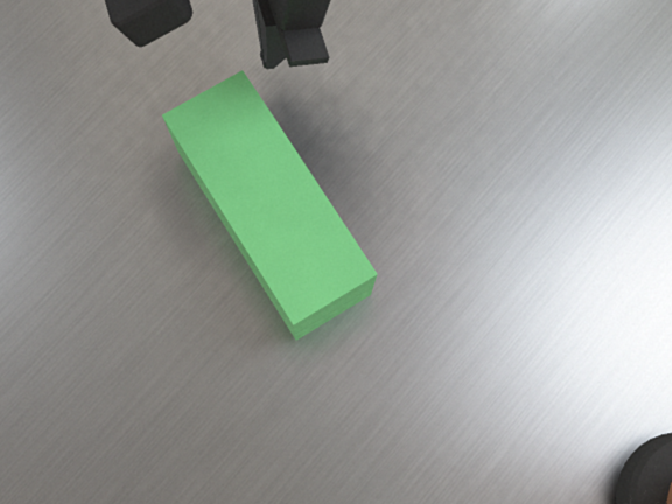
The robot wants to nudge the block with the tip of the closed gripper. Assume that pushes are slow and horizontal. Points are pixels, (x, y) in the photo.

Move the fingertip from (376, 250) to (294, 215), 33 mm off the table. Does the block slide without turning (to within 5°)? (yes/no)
no
